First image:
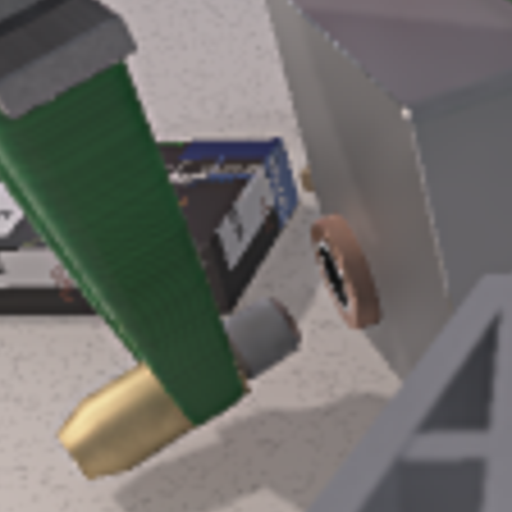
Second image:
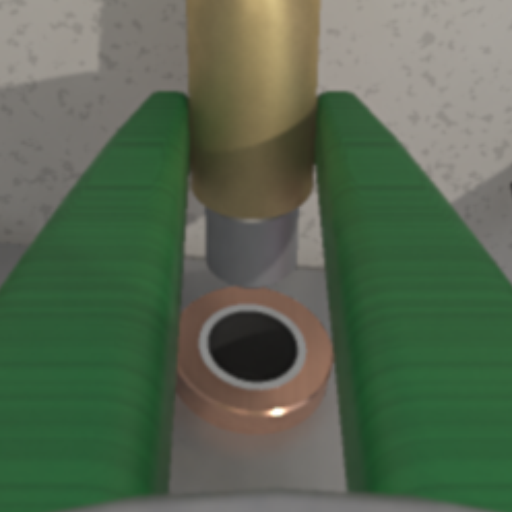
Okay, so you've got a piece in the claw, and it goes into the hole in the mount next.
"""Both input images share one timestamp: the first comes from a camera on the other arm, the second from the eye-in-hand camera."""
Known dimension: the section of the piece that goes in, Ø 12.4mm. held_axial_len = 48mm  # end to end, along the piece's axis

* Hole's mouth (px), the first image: (334, 277)
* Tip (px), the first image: (288, 318)
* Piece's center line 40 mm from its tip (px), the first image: (108, 434)
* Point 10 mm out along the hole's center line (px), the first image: (286, 295)
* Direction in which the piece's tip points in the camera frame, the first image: [0.78, -0.54, 0.31]
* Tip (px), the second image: (251, 269)
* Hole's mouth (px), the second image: (252, 345)
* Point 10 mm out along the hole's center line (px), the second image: (262, 298)
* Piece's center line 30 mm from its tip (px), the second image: (252, 74)
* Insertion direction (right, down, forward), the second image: [-0.12, 0.75, 0.65]
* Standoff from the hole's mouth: 11.0 mm
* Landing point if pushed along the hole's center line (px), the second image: (241, 321)
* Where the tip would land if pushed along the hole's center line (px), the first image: (341, 298)
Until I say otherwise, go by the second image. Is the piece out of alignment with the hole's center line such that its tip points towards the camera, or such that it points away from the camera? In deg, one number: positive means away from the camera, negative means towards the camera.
-8
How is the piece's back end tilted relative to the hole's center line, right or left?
Left
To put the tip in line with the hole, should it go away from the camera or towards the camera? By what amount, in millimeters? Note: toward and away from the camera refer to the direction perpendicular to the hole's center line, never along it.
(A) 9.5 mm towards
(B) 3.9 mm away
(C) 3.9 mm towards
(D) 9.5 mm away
C
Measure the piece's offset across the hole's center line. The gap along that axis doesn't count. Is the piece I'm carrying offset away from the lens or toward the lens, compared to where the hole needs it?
It's offset away from the lens.
